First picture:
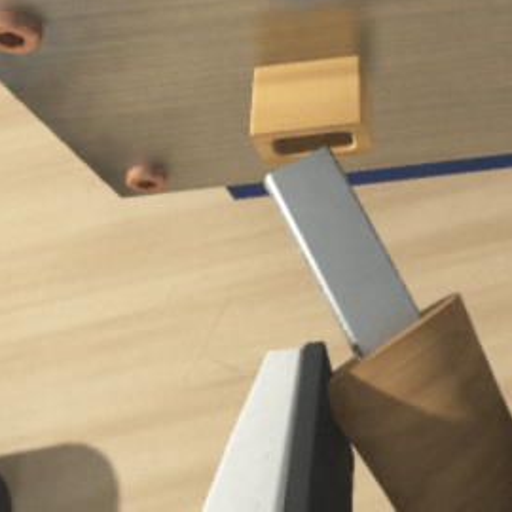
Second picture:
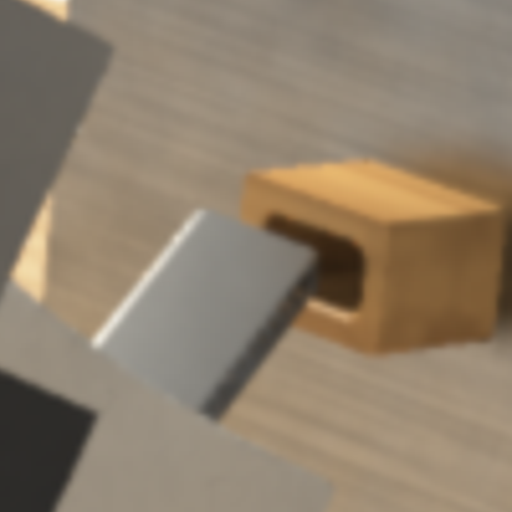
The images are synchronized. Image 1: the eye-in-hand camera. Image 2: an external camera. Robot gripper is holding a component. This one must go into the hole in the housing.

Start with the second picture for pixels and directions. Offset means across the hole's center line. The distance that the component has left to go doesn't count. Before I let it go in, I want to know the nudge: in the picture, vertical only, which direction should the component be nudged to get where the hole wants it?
Down
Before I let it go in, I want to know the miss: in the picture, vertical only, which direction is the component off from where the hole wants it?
Up
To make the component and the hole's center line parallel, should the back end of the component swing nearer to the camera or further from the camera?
further
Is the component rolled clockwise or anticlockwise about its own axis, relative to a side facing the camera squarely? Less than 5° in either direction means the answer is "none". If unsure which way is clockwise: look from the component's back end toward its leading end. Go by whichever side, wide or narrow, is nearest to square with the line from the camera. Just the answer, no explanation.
anticlockwise
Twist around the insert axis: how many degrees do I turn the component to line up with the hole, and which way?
18°, counterclockwise
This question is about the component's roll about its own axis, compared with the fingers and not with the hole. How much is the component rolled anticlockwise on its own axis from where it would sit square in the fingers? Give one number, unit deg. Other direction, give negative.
-23
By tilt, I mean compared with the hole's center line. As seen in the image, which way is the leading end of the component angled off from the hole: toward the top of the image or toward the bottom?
top
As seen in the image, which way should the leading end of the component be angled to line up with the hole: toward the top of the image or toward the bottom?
bottom
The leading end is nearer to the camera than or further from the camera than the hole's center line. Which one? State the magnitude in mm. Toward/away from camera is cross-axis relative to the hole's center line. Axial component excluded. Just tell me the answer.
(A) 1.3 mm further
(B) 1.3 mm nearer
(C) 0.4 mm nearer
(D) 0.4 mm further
A
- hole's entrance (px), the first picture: (313, 144)
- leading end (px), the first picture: (296, 162)
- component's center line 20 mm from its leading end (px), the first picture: (402, 362)
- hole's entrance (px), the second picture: (309, 264)
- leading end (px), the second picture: (258, 249)
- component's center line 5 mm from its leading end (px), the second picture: (213, 308)
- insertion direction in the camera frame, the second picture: [0.66, -0.09, 0.75]
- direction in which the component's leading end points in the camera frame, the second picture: [0.30, -0.54, 0.78]
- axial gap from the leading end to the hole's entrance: 1.9 mm
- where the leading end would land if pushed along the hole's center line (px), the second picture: (289, 246)
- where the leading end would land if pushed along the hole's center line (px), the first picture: (296, 144)
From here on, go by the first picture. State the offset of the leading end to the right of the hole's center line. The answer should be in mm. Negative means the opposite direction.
-1.6
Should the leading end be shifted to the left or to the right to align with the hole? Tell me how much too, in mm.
1.6 mm right
